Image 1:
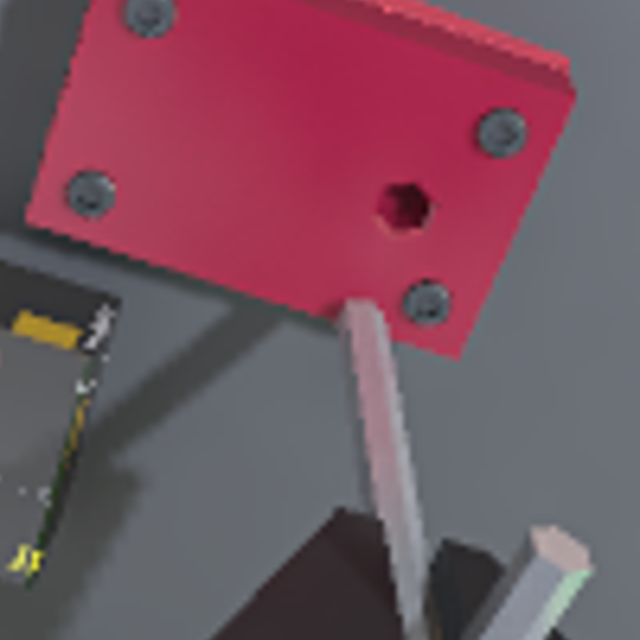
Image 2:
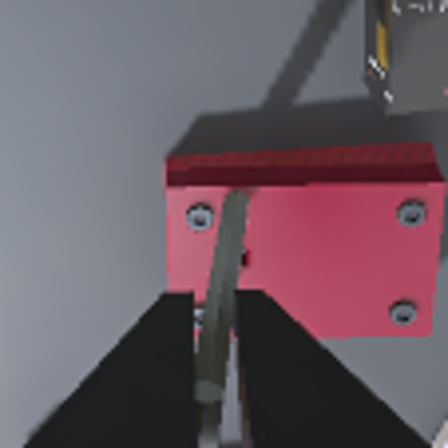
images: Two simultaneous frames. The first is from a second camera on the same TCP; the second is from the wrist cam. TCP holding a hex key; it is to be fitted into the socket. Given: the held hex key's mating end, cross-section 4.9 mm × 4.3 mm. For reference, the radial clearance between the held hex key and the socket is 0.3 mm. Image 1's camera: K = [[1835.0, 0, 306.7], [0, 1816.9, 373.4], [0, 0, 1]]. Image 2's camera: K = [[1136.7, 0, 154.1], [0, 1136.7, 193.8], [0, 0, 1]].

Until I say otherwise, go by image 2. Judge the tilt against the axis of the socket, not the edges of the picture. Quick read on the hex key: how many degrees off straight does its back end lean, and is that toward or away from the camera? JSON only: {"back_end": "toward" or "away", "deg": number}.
{"back_end": "toward", "deg": 4}

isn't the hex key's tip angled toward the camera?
no

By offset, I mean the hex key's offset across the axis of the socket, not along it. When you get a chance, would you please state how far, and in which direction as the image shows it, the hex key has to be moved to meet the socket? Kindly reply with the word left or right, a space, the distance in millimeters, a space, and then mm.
left 1 mm

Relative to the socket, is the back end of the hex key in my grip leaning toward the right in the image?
No

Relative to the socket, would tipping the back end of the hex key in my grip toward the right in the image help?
Yes

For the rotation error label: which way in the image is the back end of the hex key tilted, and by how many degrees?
Left, 6°

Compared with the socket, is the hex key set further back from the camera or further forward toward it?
Further forward

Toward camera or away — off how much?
12 mm toward the camera.
